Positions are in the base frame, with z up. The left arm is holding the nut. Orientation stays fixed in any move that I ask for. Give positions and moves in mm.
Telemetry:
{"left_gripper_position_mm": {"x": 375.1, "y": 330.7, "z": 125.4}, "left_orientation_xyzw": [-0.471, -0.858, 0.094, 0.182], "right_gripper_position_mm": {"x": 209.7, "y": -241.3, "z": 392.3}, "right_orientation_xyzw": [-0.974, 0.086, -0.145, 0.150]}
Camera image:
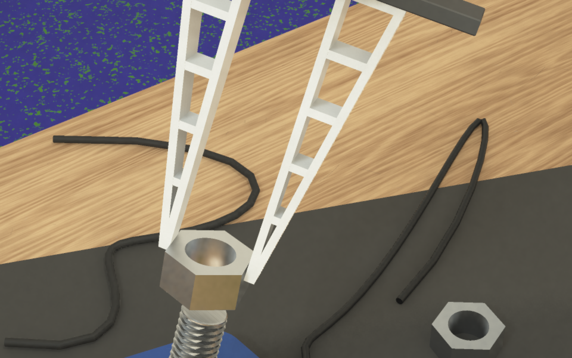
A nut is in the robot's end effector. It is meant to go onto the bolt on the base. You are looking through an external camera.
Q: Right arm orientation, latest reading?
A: [-0.974, 0.086, -0.145, 0.150]
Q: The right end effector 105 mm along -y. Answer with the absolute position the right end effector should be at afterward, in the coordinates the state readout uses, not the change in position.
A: {"x": 209.7, "y": -346.3, "z": 392.3}
